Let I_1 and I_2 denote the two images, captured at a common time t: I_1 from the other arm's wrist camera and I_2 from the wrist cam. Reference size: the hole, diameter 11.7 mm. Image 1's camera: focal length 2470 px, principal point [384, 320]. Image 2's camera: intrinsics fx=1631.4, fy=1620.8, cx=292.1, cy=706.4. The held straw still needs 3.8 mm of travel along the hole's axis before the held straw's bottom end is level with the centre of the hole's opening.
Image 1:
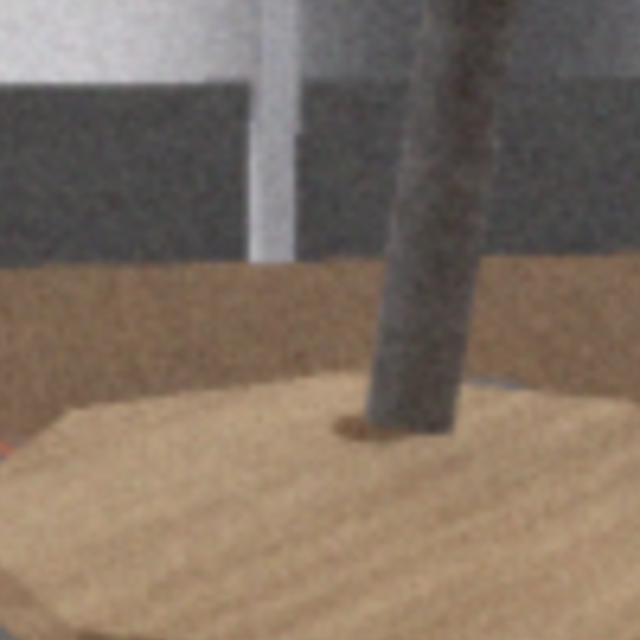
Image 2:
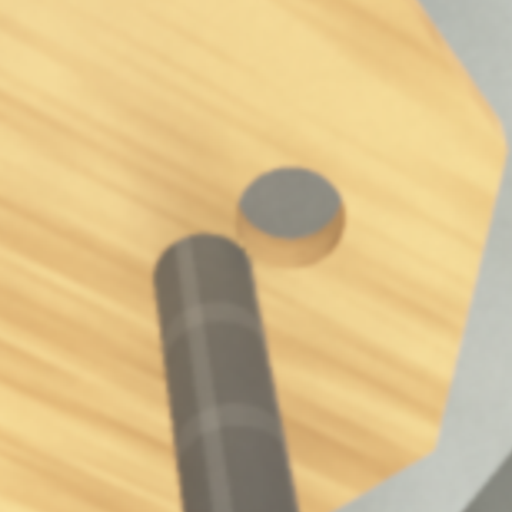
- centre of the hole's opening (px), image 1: [378, 428]
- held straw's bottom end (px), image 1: [408, 423]
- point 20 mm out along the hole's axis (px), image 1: [382, 266]
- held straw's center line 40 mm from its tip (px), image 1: [460, 81]
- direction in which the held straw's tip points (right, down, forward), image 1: [-0.14, 0.98, 0.16]
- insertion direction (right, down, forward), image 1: [-0.02, 0.96, 0.26]
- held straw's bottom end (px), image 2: [203, 276]
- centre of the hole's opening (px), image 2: [290, 218]
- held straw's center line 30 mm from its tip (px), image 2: [232, 462]
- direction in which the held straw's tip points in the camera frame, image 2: [-0.13, -0.76, 0.64]
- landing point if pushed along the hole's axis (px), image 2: [204, 259]
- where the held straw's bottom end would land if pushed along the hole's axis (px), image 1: [407, 454]

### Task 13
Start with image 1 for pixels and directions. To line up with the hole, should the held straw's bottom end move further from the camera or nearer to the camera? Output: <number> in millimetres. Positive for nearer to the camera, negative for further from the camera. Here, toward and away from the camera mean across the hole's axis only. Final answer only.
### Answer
-9.8

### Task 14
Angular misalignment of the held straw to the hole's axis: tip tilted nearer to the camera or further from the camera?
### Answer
nearer

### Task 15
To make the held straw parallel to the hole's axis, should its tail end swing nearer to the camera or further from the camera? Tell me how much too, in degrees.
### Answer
nearer, 5.9 degrees
